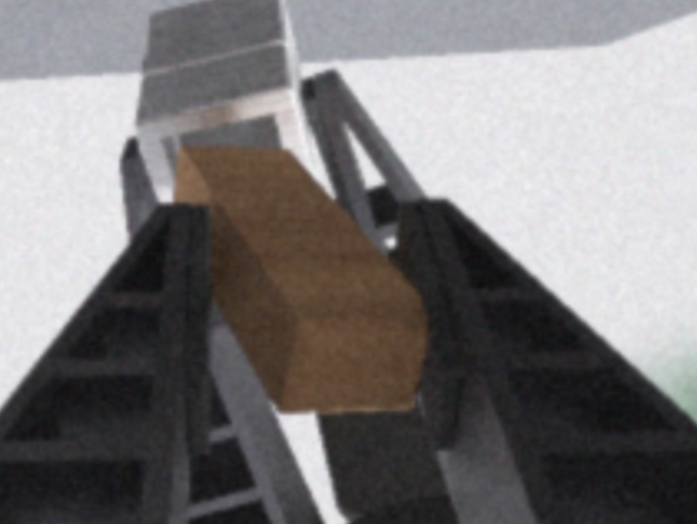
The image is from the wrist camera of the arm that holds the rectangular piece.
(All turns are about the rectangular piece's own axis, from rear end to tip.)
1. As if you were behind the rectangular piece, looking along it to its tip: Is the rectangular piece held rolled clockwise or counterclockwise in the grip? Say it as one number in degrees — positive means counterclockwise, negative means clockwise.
-10.3
